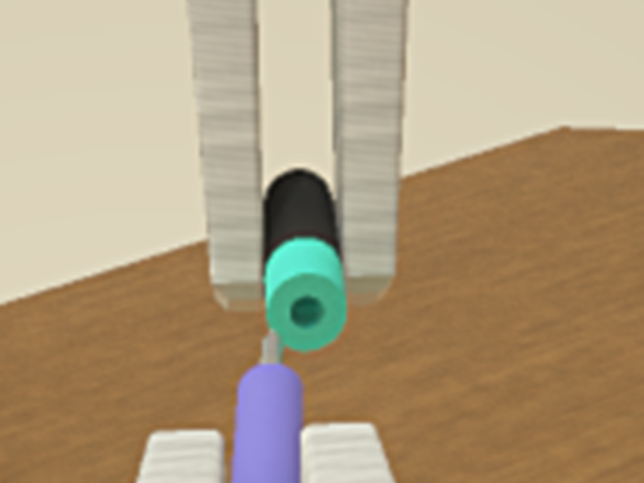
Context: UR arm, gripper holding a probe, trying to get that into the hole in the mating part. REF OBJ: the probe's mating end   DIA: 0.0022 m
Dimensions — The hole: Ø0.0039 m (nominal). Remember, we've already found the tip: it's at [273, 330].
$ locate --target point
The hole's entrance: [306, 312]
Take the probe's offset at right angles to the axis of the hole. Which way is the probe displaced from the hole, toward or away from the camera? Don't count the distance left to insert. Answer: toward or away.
toward
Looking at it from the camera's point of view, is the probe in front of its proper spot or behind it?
front
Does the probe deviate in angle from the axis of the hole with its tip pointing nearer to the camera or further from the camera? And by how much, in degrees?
1 deg nearer
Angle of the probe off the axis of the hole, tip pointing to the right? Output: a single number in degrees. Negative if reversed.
2
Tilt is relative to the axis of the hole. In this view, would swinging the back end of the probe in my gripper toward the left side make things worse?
Yes
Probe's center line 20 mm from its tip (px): [269, 416]
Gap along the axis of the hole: 11 mm
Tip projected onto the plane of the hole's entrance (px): [271, 290]
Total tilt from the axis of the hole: 2 deg
